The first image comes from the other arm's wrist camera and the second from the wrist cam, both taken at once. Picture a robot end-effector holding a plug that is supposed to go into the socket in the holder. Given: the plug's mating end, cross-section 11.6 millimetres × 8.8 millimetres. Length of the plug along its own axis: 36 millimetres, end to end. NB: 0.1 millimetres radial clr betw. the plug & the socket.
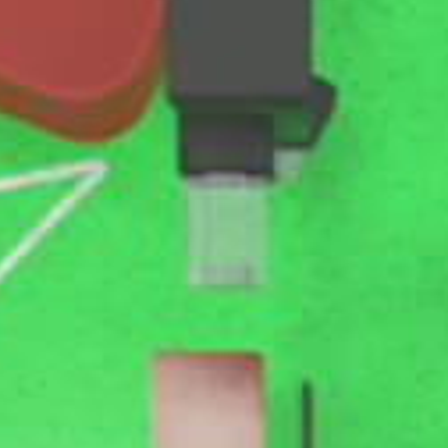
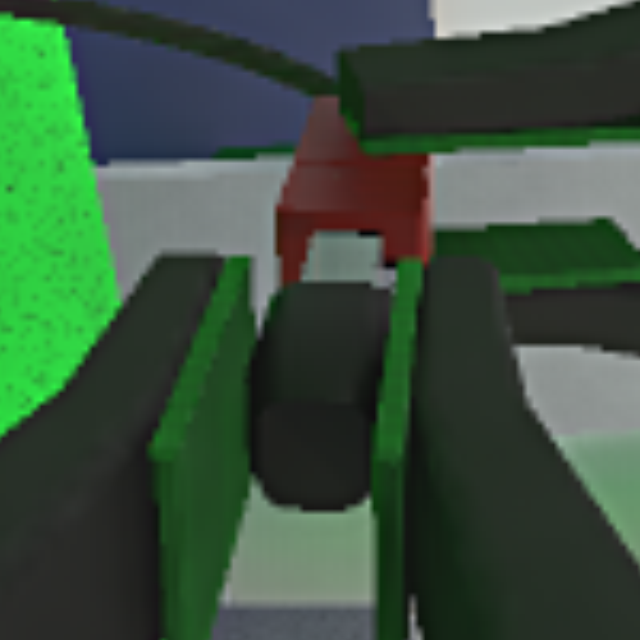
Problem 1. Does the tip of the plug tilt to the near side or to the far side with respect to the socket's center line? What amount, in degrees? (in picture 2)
0°
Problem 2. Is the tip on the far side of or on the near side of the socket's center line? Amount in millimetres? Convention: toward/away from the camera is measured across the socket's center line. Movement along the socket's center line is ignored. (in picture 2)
near side, 2.8 mm
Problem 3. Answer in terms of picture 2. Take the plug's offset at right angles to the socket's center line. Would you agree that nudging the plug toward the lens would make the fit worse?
Yes
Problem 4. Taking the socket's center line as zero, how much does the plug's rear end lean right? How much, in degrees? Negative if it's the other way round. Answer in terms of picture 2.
0
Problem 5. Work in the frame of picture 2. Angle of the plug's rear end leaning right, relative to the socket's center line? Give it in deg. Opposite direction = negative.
0
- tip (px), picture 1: (228, 290)
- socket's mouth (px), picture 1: (210, 351)
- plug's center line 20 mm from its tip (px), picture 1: (226, 143)
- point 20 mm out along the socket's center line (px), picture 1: (208, 209)
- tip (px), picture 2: (348, 289)
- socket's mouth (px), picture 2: (349, 283)
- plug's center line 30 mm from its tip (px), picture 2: (320, 423)
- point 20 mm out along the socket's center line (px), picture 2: (333, 361)
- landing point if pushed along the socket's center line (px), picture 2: (354, 258)
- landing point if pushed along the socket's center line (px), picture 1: (229, 351)
